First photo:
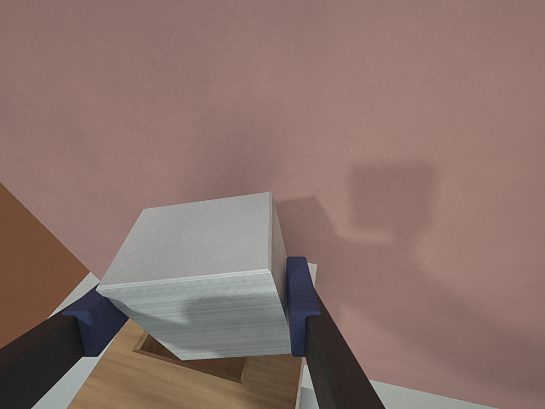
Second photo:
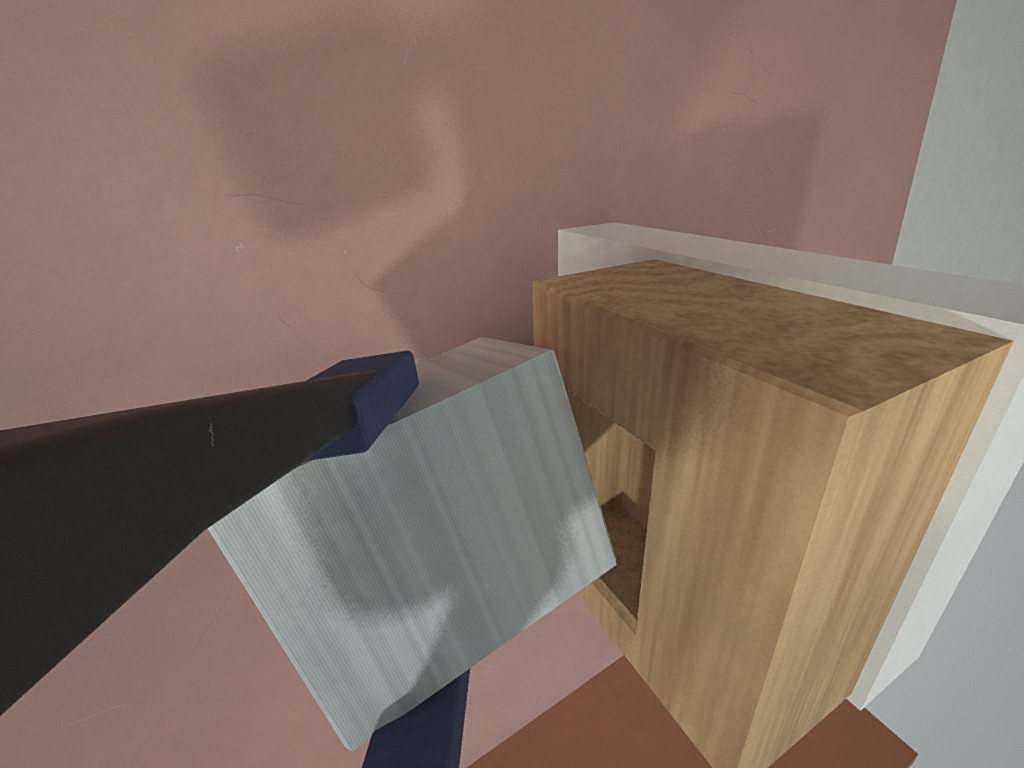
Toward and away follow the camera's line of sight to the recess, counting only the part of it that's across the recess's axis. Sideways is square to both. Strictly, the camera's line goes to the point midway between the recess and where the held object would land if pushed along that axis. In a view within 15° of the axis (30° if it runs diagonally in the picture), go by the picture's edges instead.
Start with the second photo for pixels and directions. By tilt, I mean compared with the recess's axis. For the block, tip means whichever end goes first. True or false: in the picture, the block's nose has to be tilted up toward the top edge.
False
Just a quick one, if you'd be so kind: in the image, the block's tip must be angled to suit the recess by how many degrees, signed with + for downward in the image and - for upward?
+8.4°
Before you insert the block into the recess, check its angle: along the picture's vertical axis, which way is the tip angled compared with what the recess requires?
Up
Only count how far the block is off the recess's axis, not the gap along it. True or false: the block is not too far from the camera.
True
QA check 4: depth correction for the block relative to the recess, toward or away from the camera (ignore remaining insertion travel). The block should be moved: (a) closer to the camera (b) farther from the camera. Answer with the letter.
b
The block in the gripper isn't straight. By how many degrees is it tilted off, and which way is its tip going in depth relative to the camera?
5.3°, tip toward the camera
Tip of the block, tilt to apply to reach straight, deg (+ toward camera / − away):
-5.3°
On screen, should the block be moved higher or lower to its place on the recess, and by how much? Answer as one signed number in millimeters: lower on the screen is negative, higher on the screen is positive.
-18 mm
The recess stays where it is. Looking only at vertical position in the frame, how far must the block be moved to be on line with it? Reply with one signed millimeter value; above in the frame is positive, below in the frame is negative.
-18 mm
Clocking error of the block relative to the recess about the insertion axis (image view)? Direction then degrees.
CCW 13.5 deg
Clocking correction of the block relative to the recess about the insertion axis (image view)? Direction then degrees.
CW 13.5 deg
